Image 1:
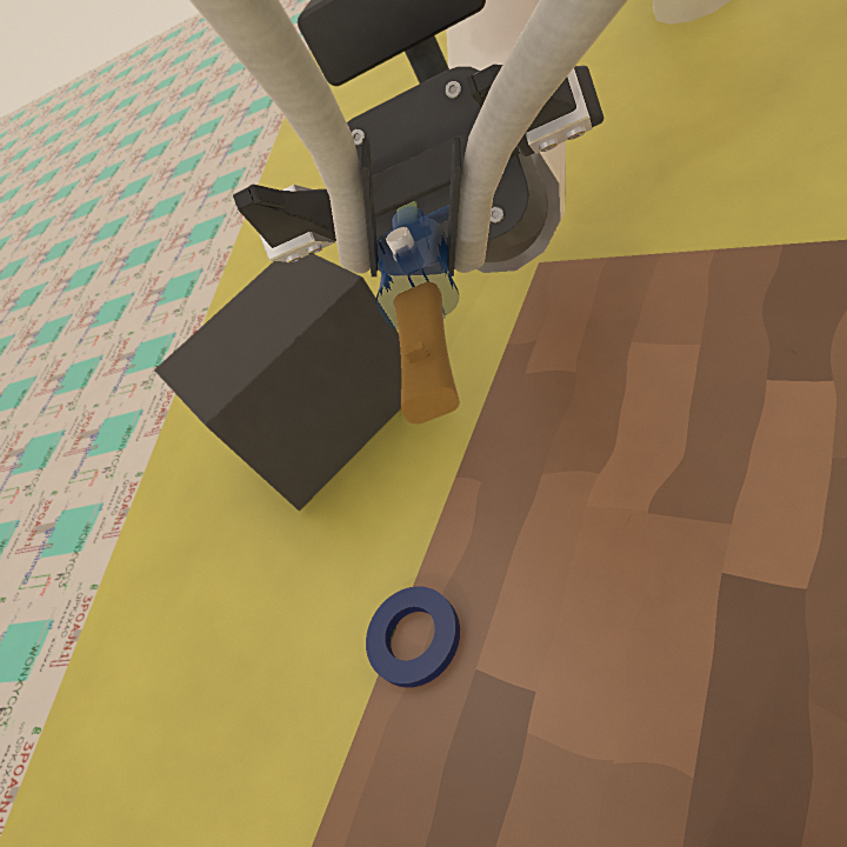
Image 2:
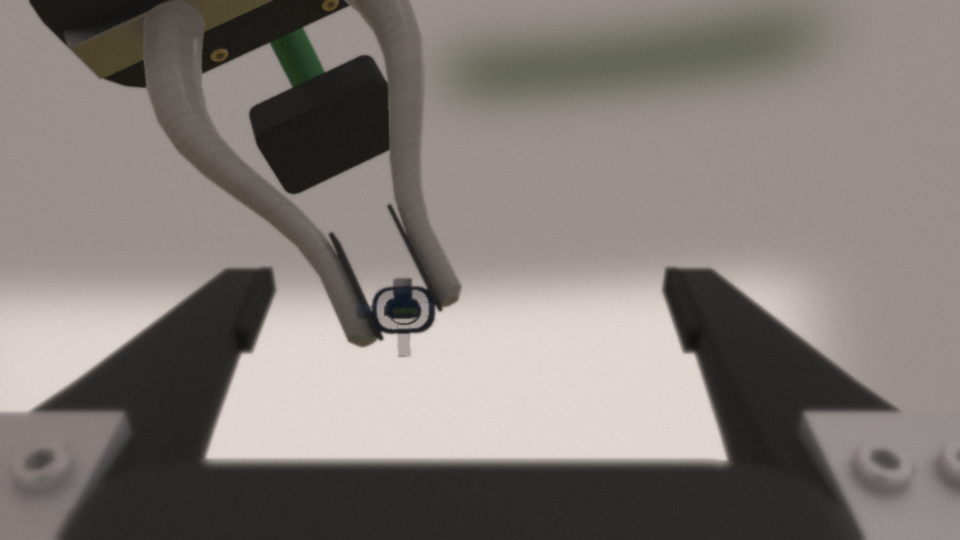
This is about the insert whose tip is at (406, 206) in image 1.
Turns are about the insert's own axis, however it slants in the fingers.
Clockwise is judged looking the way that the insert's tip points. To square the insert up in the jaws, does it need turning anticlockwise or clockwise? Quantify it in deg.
Clockwise, 25°
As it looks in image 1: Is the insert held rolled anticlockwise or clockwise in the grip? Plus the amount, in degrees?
Anticlockwise, 25°
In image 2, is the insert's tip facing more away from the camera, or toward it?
Toward
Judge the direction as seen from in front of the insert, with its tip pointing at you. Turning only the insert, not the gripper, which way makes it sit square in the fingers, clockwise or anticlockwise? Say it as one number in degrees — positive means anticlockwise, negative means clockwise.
25
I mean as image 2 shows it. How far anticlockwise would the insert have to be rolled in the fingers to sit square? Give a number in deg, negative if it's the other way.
25
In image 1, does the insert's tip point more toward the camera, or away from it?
Away
